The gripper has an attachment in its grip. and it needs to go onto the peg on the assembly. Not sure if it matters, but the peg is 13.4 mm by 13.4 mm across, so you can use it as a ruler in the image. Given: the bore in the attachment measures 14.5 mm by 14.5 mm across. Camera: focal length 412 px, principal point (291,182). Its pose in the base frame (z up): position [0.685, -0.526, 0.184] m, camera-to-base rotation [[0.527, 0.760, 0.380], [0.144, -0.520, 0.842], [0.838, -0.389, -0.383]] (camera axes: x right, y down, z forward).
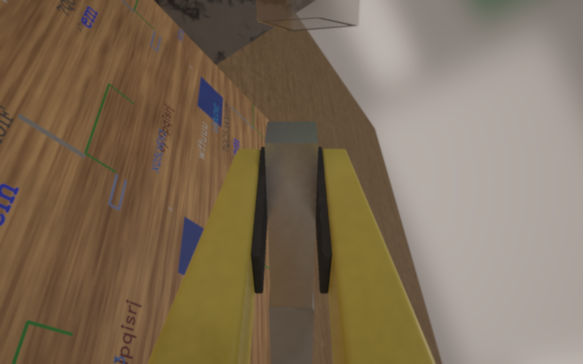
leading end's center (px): (306,23)
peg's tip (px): (291,131)
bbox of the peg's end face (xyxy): [264, 121, 318, 143]
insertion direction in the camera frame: [0.00, 0.85, 0.53]
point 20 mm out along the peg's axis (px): (291,55)
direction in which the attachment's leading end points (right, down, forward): [0.00, 0.88, 0.48]
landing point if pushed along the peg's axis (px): (304,126)
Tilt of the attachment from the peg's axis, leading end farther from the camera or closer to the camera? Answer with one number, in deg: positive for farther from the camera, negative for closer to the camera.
-3.2
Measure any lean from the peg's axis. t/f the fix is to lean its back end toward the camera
true
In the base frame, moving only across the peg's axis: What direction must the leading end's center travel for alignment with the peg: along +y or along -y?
-y
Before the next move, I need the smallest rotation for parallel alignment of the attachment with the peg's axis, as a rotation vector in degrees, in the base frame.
[2, 0, 3]
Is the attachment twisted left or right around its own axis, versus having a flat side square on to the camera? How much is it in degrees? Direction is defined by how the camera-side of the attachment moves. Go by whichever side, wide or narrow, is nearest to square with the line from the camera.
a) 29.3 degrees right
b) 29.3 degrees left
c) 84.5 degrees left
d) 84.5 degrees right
a
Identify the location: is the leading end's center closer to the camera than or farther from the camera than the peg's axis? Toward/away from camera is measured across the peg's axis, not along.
farther
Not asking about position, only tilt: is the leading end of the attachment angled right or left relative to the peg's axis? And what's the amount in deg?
0.0 degrees
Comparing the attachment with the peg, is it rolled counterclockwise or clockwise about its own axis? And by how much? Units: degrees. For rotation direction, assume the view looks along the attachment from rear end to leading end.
counterclockwise, 27.3 degrees
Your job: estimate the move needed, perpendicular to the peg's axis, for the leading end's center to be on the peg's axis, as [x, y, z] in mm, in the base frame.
[-1.6, -4.0, -2.6]
